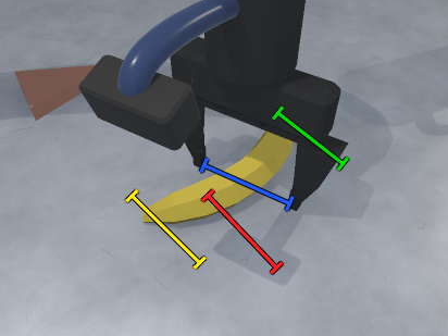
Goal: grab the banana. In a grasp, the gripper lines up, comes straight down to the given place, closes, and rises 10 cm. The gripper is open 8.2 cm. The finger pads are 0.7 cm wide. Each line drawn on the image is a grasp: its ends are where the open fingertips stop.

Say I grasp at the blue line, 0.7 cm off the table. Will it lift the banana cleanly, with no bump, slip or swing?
Yes.
